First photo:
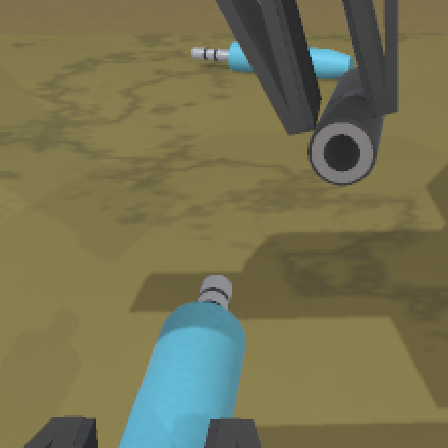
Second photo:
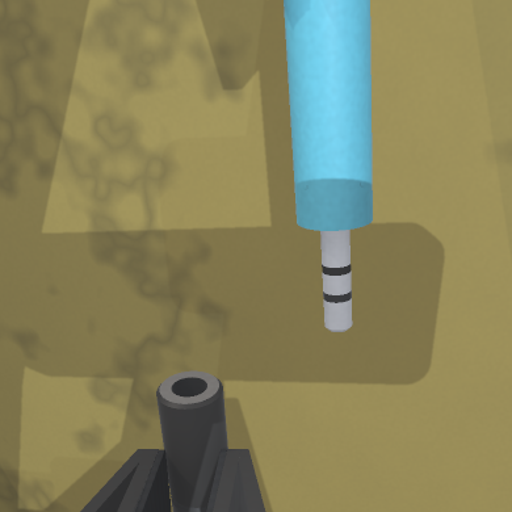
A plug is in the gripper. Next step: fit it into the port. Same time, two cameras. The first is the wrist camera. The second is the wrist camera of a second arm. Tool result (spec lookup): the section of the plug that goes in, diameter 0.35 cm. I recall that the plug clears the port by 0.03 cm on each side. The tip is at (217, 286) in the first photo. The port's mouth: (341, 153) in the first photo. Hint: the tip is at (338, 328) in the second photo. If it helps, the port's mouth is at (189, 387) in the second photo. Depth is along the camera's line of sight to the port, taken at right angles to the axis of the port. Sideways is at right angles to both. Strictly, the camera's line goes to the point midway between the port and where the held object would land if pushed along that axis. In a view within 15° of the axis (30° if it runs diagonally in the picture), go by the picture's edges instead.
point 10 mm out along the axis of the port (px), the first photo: (334, 174)
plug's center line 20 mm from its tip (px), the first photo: (195, 369)
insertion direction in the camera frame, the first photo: [0.07, -0.34, 0.94]
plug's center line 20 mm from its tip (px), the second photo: (332, 168)
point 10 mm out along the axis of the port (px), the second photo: (180, 309)
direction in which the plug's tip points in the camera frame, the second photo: [0.05, 0.89, 0.45]
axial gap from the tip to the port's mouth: 1.1 mm
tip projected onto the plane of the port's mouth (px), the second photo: (338, 336)
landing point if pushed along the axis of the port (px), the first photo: (219, 283)
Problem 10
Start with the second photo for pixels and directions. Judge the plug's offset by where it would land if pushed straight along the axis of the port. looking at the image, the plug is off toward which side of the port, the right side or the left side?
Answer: the right side
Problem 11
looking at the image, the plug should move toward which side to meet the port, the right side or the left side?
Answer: the left side
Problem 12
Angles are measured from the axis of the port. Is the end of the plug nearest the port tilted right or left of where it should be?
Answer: right
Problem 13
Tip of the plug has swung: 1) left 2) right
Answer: 2
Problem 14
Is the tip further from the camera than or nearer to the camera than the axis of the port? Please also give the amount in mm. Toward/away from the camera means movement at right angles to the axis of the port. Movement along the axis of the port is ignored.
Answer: 10.4 mm further
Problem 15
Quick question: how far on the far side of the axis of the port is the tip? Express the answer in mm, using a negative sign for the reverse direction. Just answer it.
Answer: 10.4
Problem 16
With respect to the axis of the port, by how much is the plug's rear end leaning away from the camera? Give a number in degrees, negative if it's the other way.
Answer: 6
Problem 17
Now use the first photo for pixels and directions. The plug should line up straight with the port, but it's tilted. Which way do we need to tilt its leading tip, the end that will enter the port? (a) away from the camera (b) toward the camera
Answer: a
